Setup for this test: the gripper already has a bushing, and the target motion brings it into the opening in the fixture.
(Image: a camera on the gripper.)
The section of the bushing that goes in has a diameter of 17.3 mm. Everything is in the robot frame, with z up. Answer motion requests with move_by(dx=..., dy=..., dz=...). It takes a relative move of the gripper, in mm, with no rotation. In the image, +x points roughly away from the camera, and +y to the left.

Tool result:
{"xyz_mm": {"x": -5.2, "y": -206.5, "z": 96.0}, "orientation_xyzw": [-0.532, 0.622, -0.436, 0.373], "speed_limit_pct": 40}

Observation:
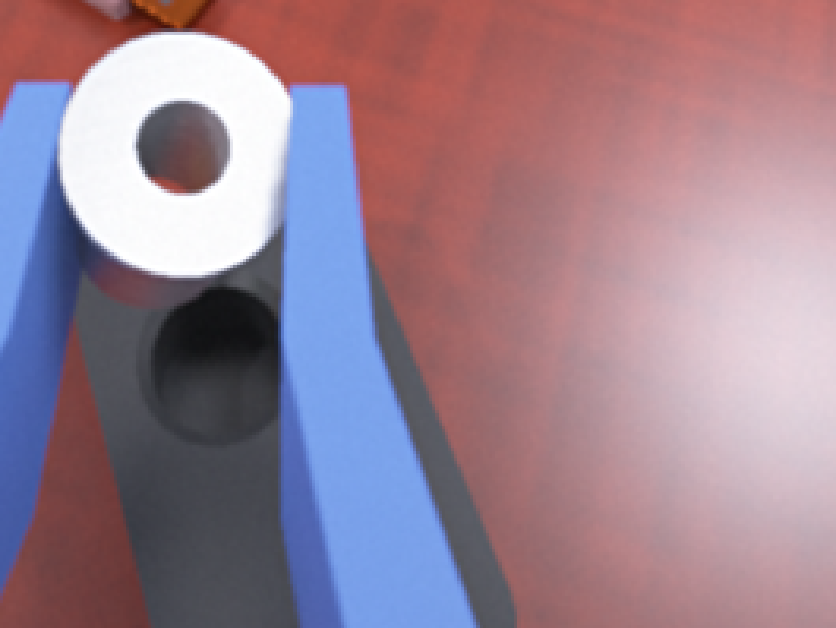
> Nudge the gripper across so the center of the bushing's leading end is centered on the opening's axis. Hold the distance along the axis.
move_by(dx=-1.2, dy=-5.1, dz=0.0)
